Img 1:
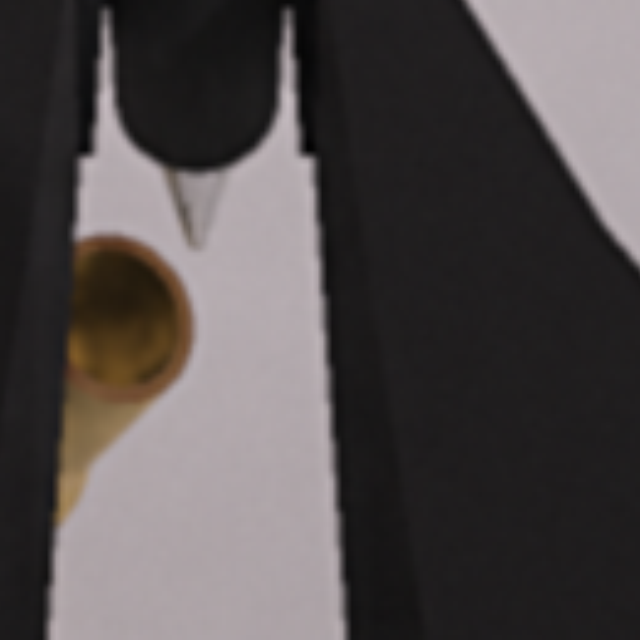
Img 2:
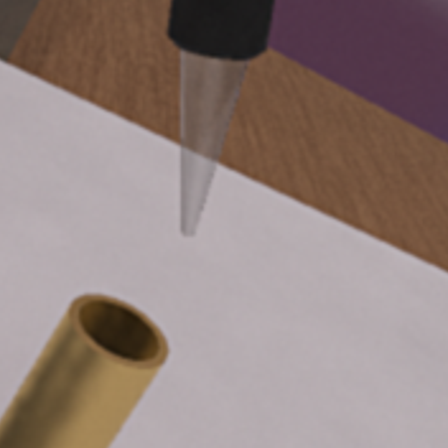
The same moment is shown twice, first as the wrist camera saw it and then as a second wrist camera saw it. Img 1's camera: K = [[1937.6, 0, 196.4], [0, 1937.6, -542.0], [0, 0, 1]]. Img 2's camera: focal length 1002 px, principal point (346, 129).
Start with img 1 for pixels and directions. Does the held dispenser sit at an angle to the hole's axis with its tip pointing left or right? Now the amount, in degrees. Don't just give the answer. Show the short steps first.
Tip at (196, 239)
30 mm back along its center line: (196, 47)
If it were straight, that would be at (365, 57)
The difference has a component of 158.5 px left
At about 14.18 px/mm, that's 158.5 / 14.18 = 11.2 mm
Its back end leans asin(11.2 / 30) = 22° that way, so its tip points right
Answer: 22 deg right
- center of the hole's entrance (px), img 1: (117, 316)
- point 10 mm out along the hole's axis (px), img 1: (161, 268)
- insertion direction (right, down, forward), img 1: [-0.37, 0.67, 0.65]
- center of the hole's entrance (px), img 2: (119, 330)
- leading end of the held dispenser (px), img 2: (187, 234)
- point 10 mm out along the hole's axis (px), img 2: (159, 266)
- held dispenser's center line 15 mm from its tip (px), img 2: (205, 114)
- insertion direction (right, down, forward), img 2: [-0.53, 0.81, 0.24]
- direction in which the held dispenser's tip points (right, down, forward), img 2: [-0.18, 0.95, 0.26]
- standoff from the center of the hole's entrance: 15.5 mm
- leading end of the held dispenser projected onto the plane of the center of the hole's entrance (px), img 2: (125, 333)
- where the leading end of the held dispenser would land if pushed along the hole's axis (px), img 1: (126, 316)
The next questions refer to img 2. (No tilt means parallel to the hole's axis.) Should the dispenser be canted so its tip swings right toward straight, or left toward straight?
Left
